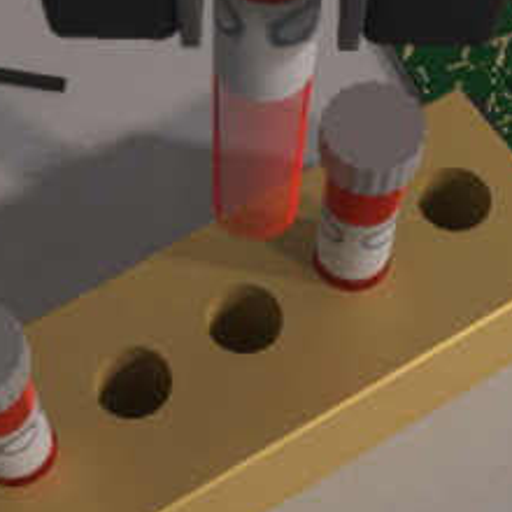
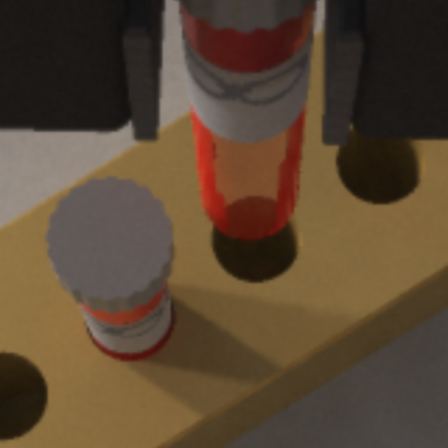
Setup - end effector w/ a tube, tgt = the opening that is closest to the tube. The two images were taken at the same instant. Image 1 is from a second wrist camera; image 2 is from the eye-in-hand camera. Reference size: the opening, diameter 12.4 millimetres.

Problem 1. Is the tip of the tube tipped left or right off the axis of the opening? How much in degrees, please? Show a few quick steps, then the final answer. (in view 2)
Tip at [249, 195]
50 mm back along its center line: [247, 12]
If it were straight, that would be at [259, 12]
The difference has a component of 11.9 px left
At about 11.62 px/mm, that's 11.9 / 11.62 = 1.0 mm
Its top leans asin(1.0 / 50) = 1° that way, so its tip points right
So: Right, 1 degree

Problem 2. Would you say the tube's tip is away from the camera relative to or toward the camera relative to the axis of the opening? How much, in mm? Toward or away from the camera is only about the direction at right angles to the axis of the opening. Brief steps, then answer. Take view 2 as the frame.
View 2: tip at [249, 195], opening at [256, 239]
View 1: tip at [254, 208], opening at [244, 318]
Let g be the gap along the axis, d the offset away from view 2's camera, and s the offset to the right in view 2
s ≈ -1.2 mm
In view 2 it looks 5.1 mm out along the axis: 0.28 g + 0.96 d + 0.01 s = 5.1
In view 1 it looks 15.4 mm out along the axis: 0.42 g - 0.9 d + 0.06 s = 15.4
Solving: g = 29.7 mm, d = -3.3 mm
So: Toward, 3.3 mm
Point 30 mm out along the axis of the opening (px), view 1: [244, 226]
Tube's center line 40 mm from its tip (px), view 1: [265, 25]
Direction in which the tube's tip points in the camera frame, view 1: [0.00, 0.42, 0.91]
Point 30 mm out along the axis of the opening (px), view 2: [261, 166]
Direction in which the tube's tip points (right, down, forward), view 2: [0.06, 0.13, 0.99]
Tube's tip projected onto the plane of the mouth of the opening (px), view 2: [245, 261]
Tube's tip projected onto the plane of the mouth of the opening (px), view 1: [253, 300]
